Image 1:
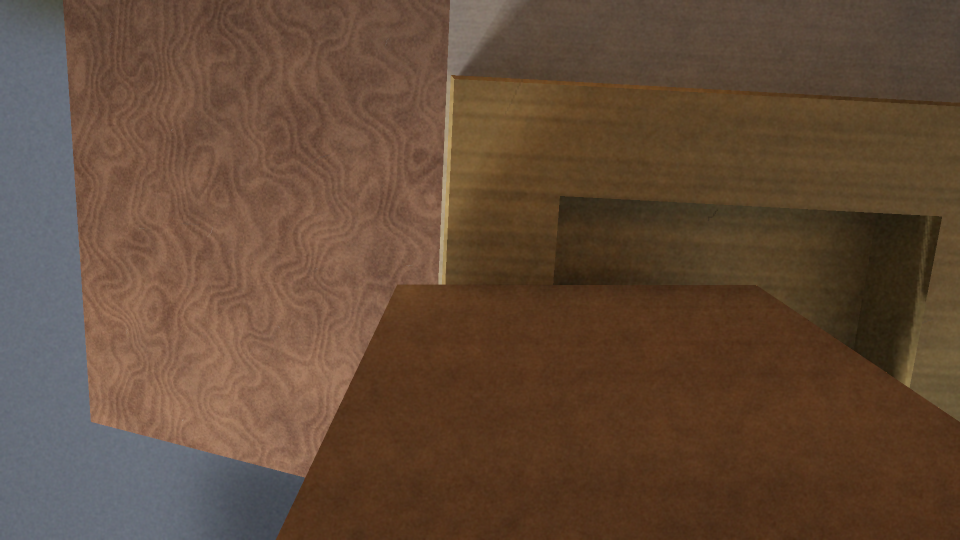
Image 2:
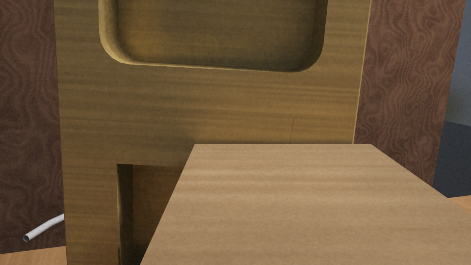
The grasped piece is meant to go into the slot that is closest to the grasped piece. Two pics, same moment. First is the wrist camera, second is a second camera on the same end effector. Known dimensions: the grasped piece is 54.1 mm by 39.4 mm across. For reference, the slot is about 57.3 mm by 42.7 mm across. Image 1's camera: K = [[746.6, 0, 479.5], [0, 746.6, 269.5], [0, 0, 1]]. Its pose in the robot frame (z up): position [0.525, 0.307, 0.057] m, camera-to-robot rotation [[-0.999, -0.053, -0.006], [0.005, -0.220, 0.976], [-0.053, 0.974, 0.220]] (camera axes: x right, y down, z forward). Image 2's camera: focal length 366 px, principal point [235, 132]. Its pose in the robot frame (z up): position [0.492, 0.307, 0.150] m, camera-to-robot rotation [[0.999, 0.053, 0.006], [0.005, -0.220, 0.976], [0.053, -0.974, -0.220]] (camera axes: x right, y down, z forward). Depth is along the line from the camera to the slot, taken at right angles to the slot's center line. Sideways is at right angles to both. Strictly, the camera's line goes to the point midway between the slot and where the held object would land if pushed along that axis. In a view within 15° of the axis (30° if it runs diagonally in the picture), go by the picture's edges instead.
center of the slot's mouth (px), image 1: [733, 342]
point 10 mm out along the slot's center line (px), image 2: [201, 245]
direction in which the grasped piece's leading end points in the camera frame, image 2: [0.01, -0.22, 0.98]
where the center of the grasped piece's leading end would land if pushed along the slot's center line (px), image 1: [571, 402]
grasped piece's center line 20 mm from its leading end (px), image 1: [590, 466]
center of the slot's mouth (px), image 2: [204, 229]
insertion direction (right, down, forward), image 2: [0.01, -0.22, 0.98]
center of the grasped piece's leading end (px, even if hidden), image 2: [280, 202]
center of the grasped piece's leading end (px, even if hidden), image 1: [572, 405]
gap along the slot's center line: 0.001 m

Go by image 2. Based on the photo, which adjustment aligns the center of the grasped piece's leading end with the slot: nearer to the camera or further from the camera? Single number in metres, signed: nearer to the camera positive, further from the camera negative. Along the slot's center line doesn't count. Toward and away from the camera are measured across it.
-0.009

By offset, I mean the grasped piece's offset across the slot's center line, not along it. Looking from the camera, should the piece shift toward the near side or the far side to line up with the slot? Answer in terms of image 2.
Far side
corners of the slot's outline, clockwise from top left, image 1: [559, 195], [942, 216], [892, 476], [539, 458]
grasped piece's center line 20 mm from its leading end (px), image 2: [289, 233]

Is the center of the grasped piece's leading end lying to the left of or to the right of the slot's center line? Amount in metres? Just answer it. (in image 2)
0.025 m right

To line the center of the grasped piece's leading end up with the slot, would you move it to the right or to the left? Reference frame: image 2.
left
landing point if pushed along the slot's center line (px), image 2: [280, 201]
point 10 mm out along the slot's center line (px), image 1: [756, 364]

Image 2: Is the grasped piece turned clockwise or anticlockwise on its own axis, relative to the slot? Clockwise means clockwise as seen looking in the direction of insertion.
anticlockwise

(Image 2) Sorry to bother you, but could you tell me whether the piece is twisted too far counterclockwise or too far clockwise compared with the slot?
Counterclockwise
